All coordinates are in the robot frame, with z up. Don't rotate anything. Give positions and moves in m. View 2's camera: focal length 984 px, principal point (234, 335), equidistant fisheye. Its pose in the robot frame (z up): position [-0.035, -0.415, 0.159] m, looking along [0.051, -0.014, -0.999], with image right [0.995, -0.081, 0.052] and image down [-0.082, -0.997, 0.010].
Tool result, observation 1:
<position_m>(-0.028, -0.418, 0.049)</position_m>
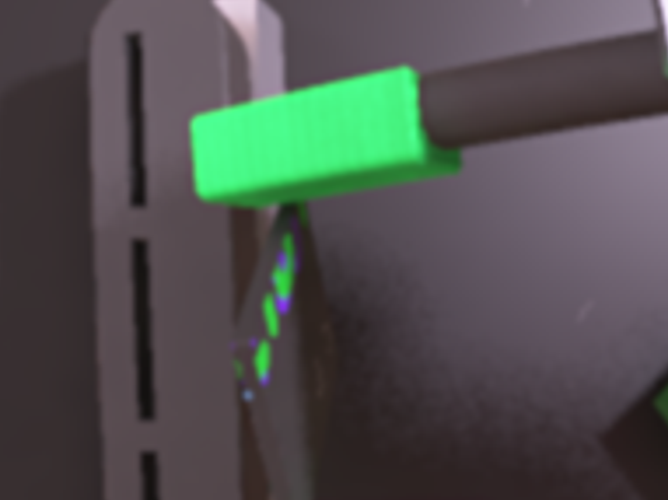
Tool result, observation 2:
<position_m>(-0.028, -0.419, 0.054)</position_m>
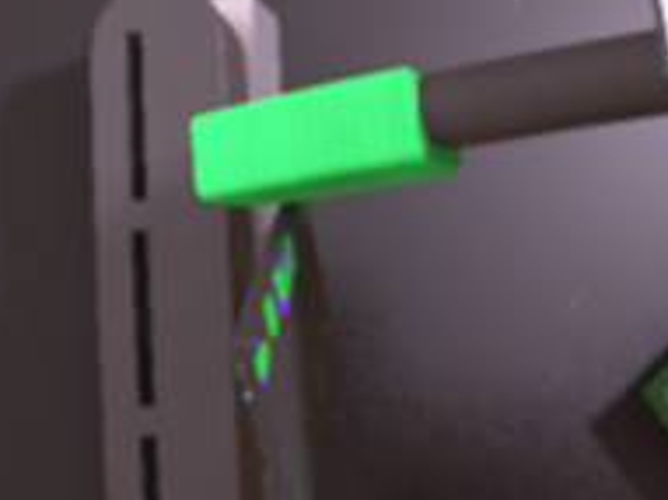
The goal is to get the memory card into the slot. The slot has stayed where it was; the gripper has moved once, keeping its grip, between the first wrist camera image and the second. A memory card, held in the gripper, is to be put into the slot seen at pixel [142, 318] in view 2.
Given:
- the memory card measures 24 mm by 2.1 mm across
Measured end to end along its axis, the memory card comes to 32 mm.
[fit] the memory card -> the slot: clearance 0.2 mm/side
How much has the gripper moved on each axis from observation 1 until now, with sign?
(0.000, -0.001, 0.005)
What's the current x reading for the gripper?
-0.028
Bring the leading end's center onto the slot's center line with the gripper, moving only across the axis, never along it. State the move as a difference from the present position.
(-0.025, -0.003, -0.007)
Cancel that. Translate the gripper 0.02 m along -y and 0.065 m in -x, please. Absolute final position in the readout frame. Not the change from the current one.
(-0.093, -0.439, 0.054)
